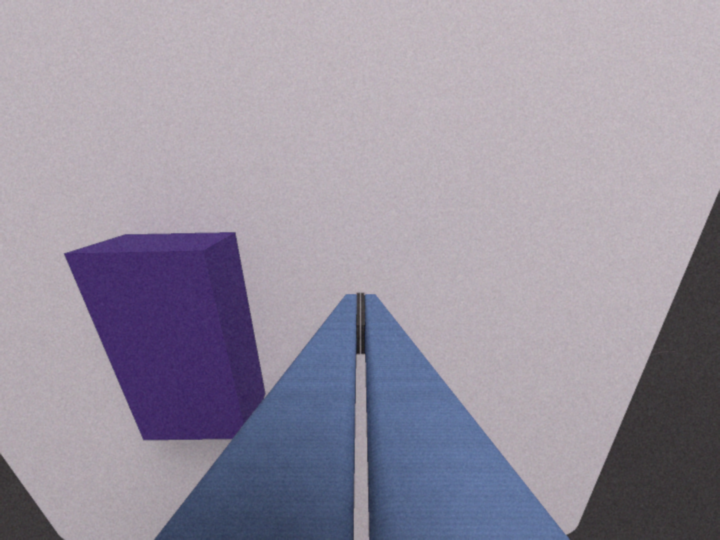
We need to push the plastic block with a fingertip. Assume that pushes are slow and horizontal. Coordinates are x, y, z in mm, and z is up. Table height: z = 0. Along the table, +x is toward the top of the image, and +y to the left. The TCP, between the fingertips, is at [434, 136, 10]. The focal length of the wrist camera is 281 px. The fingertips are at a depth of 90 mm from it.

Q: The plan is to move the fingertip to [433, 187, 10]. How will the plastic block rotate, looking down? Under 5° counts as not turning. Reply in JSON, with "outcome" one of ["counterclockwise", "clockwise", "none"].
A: {"outcome": "counterclockwise"}

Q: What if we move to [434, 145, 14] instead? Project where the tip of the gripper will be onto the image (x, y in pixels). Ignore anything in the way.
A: [331, 313]

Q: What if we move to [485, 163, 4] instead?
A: [261, 132]
